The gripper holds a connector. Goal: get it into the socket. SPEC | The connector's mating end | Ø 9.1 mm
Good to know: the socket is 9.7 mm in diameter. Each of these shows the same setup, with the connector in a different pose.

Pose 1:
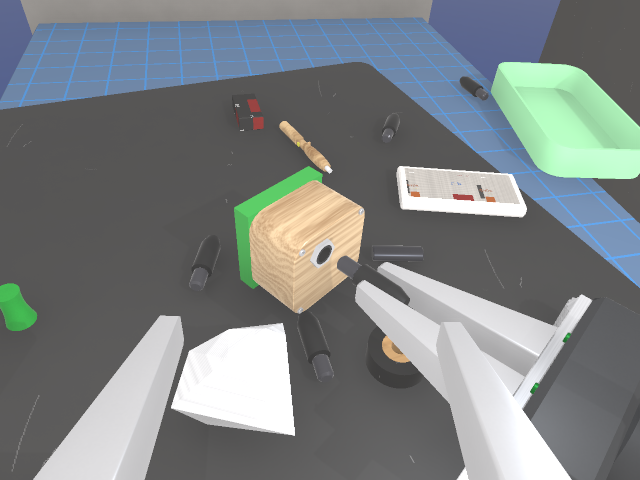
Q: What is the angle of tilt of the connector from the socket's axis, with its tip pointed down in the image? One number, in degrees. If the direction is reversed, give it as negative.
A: 0
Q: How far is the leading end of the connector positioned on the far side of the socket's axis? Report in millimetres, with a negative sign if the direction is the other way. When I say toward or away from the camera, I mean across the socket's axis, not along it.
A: -2
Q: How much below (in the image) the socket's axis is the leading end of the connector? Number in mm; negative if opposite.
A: -2
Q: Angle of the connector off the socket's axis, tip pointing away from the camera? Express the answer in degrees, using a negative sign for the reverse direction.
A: 0
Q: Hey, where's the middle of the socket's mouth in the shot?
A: (324, 254)
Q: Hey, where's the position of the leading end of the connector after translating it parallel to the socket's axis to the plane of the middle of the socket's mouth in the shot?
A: (324, 250)

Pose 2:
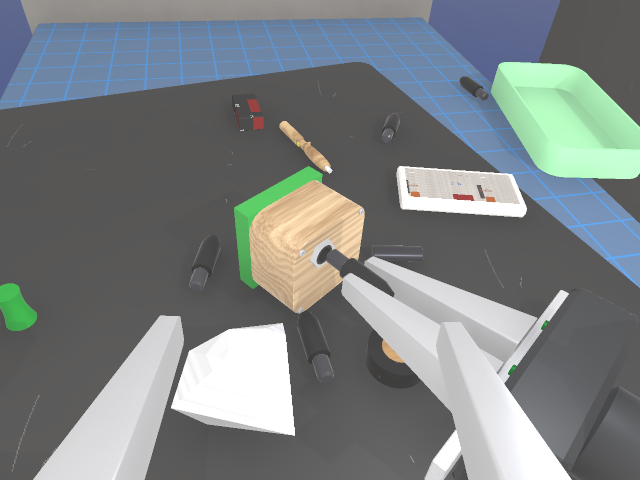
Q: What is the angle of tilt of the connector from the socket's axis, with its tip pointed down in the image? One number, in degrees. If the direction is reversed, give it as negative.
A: -3
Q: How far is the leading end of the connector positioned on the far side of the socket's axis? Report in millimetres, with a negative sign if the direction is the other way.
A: 2
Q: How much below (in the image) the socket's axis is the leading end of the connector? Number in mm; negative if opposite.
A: -2
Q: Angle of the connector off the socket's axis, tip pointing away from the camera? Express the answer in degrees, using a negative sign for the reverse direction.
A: 3
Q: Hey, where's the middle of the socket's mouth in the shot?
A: (324, 254)
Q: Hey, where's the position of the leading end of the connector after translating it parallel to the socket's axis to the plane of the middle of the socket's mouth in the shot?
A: (327, 252)

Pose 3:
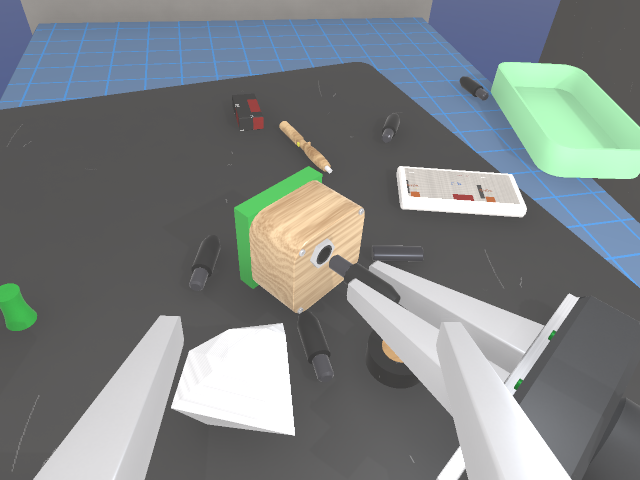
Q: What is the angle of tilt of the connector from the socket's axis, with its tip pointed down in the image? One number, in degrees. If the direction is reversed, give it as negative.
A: 0
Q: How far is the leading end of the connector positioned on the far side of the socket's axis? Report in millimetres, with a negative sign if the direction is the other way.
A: 0
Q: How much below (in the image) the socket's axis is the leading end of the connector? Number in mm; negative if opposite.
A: 0
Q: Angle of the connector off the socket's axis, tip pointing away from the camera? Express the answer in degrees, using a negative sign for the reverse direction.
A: 0
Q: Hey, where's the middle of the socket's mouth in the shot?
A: (324, 254)
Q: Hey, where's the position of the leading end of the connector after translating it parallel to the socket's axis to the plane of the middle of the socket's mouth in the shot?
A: (324, 254)

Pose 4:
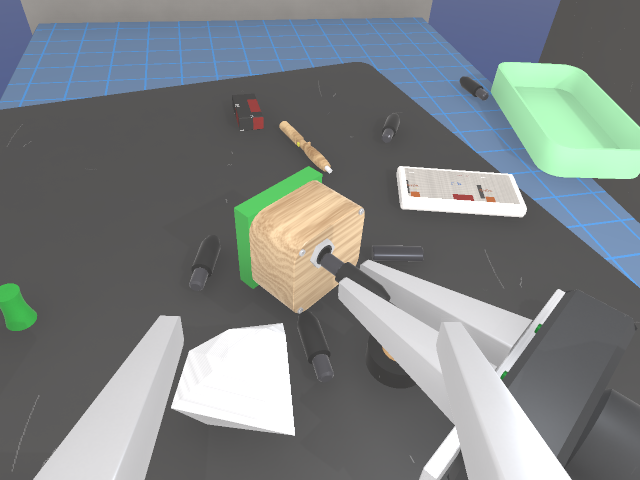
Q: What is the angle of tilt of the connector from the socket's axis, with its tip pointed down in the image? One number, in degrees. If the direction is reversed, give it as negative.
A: -2
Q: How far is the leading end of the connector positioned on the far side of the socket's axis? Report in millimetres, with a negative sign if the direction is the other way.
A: 1
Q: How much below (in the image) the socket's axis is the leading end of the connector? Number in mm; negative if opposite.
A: 2
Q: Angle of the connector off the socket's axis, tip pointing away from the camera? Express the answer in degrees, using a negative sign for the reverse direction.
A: -2
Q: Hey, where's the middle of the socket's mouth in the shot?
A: (324, 254)
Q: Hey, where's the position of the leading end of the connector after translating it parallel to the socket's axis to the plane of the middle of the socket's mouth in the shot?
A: (323, 257)

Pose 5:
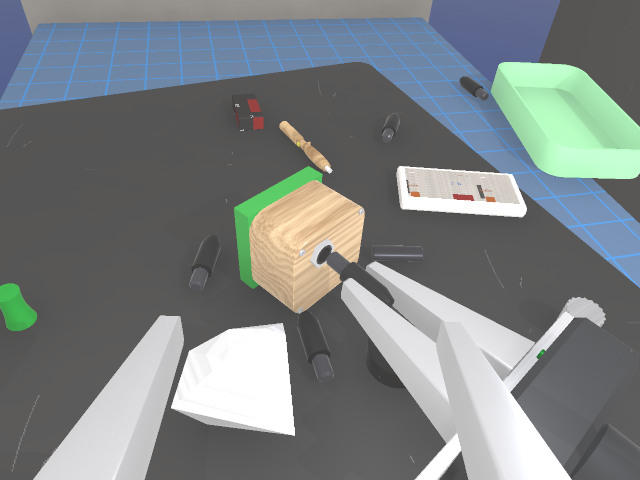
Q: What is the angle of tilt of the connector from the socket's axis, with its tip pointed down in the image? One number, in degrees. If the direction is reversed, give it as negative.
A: -5
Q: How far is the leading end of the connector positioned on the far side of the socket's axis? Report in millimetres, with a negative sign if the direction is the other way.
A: -1
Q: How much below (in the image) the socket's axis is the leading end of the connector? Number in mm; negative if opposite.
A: -1
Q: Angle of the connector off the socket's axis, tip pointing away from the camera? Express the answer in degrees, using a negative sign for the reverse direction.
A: 0
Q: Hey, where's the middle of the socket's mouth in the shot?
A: (324, 254)
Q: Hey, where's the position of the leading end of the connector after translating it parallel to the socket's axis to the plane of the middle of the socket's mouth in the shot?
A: (324, 252)

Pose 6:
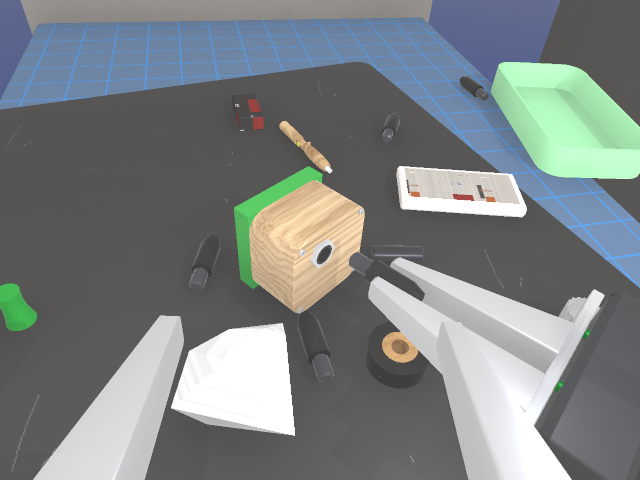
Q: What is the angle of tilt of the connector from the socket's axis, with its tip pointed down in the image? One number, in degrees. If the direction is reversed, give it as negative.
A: 1
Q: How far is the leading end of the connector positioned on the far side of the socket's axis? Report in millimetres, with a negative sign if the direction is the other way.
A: -4
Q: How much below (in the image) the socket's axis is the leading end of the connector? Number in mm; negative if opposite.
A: -7
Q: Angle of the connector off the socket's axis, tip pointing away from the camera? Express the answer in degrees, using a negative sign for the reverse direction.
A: 1
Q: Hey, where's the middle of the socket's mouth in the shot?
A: (324, 254)
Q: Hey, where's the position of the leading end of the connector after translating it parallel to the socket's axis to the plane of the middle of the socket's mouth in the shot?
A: (328, 242)

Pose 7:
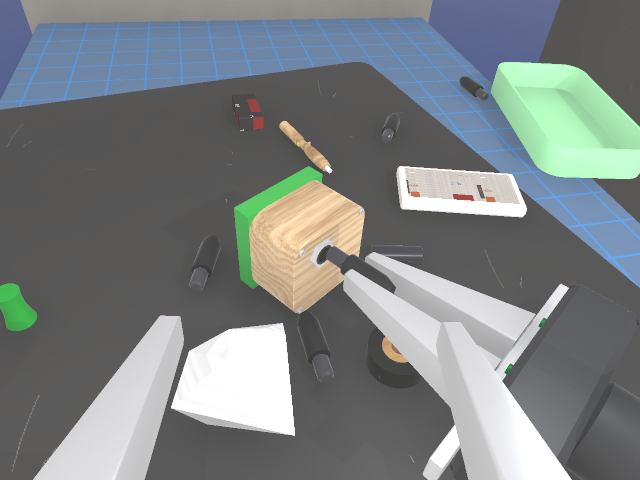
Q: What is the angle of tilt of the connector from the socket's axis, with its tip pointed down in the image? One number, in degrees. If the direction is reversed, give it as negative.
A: 0
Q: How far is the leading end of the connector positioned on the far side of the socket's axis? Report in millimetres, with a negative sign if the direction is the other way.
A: 3
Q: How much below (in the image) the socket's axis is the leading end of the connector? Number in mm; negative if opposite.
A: -3
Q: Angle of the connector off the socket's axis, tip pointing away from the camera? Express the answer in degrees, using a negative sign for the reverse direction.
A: 0
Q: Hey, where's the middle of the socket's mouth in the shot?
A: (324, 254)
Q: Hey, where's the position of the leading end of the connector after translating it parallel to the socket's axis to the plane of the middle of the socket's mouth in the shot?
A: (329, 251)

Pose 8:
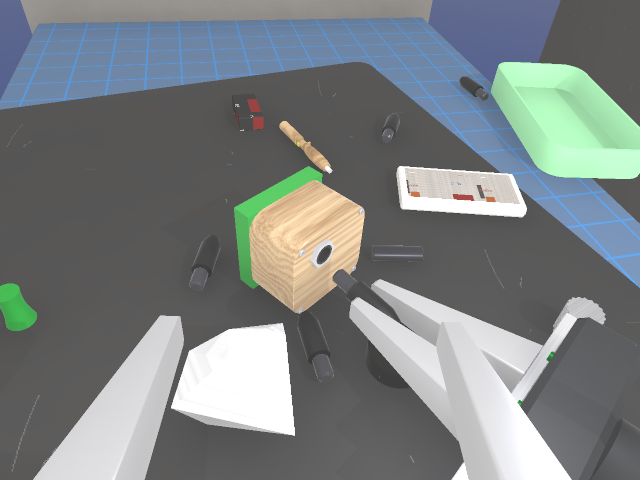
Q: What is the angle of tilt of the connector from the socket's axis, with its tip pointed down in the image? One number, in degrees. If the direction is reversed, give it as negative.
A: -7
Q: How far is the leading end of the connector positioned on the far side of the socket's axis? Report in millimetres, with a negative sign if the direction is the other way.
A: 5
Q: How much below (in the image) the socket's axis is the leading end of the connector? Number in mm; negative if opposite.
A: 5
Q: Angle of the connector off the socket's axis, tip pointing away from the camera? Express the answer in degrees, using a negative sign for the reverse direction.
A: -9
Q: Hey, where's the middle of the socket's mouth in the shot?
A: (324, 254)
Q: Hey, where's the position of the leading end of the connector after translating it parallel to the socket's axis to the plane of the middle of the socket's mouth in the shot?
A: (322, 264)
